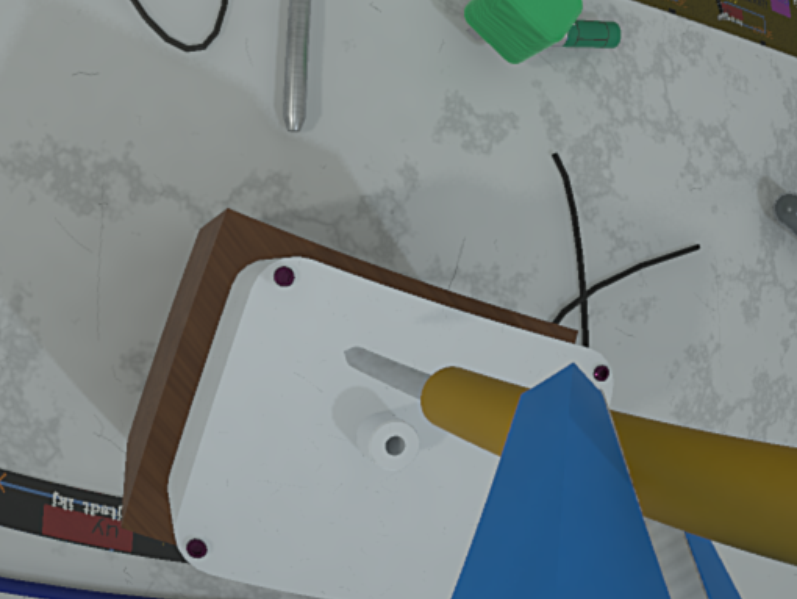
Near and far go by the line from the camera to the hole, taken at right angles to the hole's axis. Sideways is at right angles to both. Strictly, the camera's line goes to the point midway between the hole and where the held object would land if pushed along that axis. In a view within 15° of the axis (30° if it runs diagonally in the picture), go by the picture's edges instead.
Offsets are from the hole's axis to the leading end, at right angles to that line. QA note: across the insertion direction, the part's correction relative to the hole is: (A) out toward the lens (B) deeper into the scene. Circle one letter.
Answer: B

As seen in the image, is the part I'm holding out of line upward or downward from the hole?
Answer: upward

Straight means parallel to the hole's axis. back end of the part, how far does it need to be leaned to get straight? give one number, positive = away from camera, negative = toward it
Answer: -4°

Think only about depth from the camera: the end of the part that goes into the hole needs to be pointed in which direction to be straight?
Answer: Away from the camera
